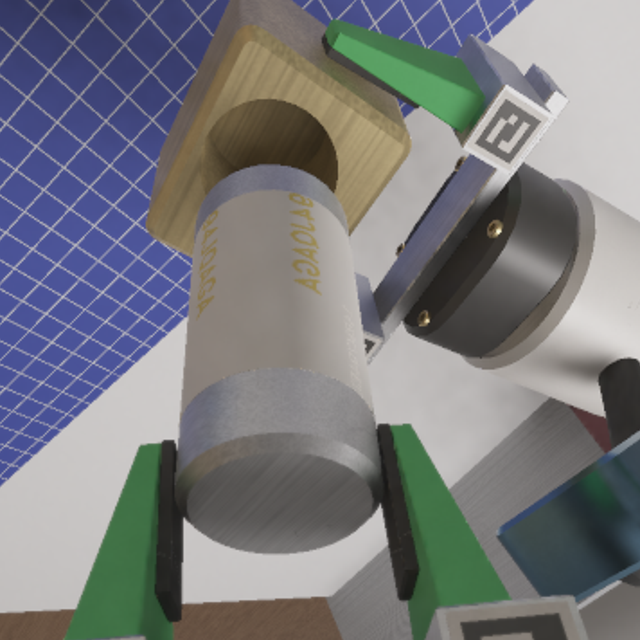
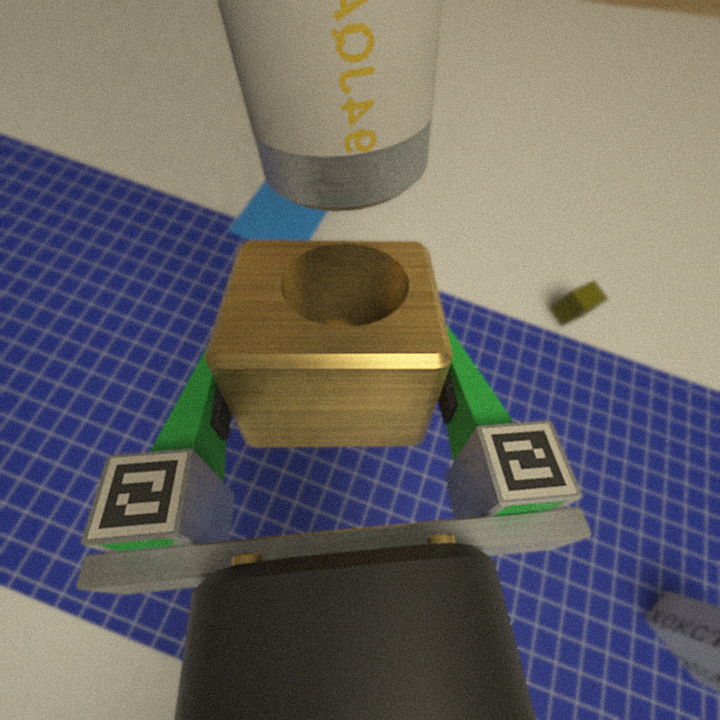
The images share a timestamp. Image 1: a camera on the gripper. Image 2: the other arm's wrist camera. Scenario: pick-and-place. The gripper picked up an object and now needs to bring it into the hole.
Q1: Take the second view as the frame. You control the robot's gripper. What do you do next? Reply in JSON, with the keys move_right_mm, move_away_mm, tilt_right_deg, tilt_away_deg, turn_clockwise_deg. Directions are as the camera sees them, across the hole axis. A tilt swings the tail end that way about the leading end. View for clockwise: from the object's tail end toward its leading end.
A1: {"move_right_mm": -0.5, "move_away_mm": -0.1, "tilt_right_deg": 4, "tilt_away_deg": 3, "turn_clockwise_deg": 0}
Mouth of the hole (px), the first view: (269, 173)
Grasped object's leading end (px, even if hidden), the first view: (272, 232)
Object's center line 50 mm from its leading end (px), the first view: (277, 401)
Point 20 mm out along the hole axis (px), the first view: (270, 213)
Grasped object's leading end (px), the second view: (346, 170)
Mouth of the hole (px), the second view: (345, 280)
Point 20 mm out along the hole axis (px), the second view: (344, 211)
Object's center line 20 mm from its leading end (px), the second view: (335, 50)
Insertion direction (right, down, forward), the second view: [-0.02, 0.62, 0.78]
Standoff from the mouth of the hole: 29.1 mm
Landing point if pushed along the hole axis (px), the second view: (347, 280)
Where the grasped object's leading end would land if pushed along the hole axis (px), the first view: (270, 171)
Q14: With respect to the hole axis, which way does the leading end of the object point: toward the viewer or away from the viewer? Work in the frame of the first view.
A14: Toward
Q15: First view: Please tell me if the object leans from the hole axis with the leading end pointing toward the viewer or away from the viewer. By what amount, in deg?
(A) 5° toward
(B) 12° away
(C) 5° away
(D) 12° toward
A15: A
